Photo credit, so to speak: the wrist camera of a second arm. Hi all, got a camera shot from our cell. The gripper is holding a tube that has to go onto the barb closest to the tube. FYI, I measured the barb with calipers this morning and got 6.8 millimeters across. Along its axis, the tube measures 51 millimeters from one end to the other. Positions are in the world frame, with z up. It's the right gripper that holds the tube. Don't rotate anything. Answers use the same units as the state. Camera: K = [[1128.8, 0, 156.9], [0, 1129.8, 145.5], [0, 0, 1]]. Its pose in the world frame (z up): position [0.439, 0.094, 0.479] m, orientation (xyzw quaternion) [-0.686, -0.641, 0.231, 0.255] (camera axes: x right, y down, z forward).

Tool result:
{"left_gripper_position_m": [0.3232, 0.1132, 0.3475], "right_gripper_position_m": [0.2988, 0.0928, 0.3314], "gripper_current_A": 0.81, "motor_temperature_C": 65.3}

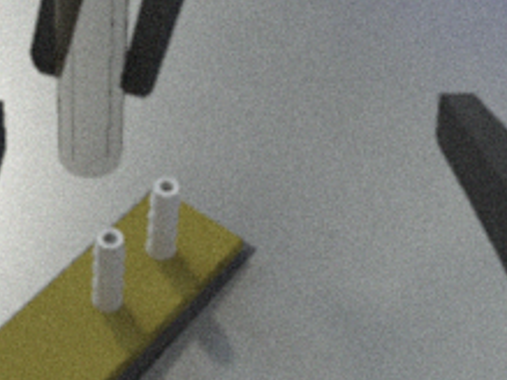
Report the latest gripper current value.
0.81 A
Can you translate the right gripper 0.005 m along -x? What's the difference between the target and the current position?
[-0.0050, 0.0000, 0.0000]
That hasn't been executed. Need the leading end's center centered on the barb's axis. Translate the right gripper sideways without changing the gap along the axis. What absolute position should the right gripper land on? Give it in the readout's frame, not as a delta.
[0.3002, 0.0972, 0.3313]
